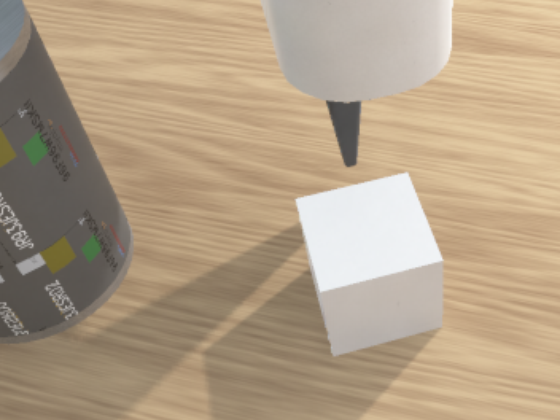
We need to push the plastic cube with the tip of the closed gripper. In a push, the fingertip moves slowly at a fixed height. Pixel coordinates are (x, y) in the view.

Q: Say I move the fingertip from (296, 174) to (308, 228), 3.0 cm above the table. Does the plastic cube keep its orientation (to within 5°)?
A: No
